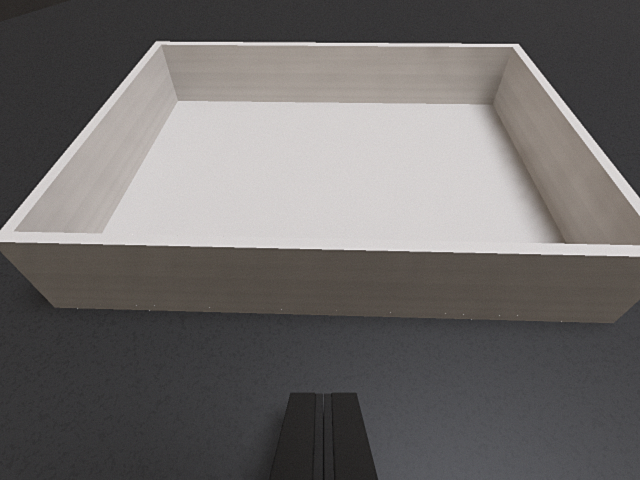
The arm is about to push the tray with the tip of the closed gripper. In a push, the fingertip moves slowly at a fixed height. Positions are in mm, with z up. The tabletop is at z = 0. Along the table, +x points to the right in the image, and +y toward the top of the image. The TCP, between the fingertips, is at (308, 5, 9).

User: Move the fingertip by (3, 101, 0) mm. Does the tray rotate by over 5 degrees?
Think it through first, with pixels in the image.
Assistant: The push goes from (323, 417) to (329, 174).
In the image, it goes mostly up.
The center of mass is at (331, 163).
The push's line passes through the center of mass.
Pushing up, through the center of mass, slides it with almost no turn.
Answer: No
